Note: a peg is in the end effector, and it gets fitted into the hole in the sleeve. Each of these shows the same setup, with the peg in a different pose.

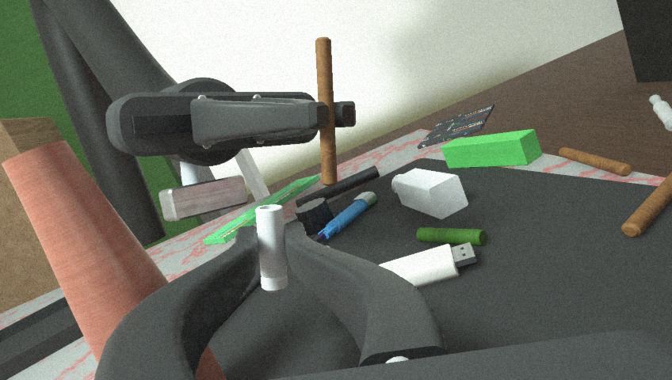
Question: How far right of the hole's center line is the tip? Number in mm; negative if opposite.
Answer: 24.4

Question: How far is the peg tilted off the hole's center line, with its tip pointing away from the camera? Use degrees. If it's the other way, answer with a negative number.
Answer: 0

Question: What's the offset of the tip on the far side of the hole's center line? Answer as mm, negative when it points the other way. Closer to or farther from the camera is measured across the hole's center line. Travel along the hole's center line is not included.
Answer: 7.9
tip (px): (329, 185)
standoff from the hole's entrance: 5.9 mm

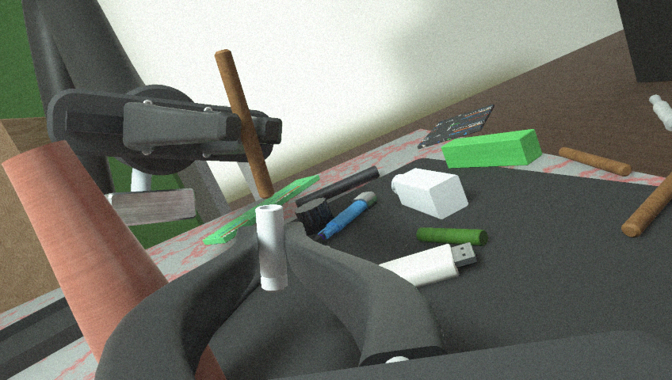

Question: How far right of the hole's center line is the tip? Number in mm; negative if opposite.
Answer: -0.2

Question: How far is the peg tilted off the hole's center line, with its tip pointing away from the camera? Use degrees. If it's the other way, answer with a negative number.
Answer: 6

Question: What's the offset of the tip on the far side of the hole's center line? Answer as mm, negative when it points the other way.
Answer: 6.4
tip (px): (267, 196)
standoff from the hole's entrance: 3.0 mm

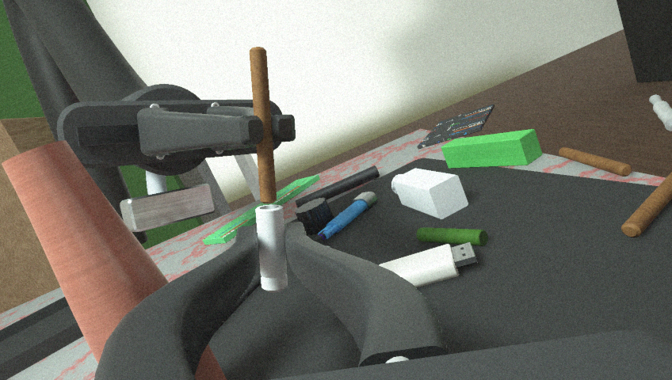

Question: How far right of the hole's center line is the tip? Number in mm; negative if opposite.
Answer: 0.0

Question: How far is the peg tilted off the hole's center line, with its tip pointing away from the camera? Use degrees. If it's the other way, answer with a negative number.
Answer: 0

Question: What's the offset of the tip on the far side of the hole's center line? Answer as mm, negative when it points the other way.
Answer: 0.0
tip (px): (268, 202)
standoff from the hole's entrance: 1.8 mm

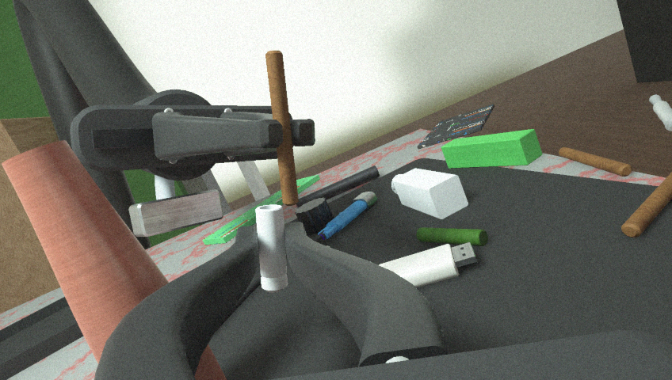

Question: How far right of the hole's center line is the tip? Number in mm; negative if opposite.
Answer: 8.5

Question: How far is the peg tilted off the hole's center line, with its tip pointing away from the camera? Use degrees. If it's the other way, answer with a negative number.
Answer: 4

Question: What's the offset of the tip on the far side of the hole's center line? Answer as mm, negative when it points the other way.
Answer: 1.2
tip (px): (291, 204)
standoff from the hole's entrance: 0.3 mm
